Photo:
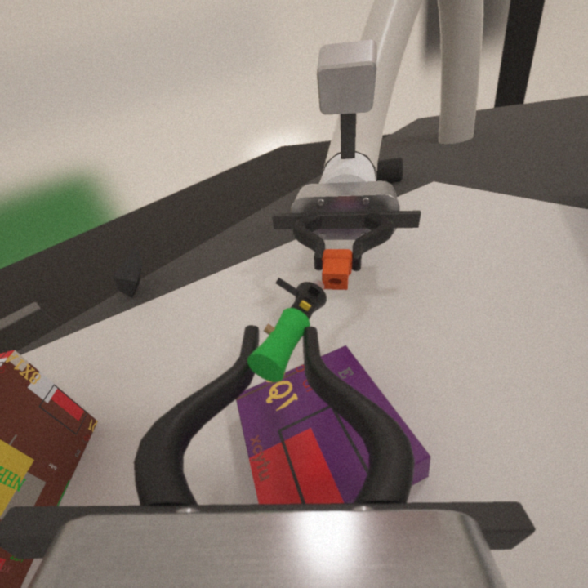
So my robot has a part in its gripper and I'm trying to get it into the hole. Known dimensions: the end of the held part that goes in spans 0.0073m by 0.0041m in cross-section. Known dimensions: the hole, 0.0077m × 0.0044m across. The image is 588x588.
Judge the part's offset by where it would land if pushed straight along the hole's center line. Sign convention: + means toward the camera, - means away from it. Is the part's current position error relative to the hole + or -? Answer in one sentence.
The error is -.
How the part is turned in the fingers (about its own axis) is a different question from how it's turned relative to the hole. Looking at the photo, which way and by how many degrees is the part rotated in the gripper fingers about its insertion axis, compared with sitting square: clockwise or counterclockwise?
clockwise, 25°
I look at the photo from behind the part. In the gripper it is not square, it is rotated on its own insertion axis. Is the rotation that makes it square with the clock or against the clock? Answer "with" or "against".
against
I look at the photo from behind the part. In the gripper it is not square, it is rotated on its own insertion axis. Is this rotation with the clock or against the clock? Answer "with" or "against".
with
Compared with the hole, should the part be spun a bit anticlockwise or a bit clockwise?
anticlockwise
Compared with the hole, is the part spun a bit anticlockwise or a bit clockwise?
clockwise
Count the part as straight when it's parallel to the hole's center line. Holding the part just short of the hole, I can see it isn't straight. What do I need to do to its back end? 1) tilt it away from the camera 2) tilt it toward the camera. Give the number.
1
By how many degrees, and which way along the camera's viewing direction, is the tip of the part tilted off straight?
10° away from the camera
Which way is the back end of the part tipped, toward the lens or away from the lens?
Toward the lens
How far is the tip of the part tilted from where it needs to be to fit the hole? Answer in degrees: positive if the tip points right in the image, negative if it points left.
+9°
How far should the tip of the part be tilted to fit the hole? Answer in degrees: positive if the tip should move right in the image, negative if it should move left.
-9°
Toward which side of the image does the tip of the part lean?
Right
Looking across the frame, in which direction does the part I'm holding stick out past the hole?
To the left.
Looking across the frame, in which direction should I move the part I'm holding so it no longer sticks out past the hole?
To the right.
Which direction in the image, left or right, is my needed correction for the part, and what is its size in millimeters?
Right, 9 mm
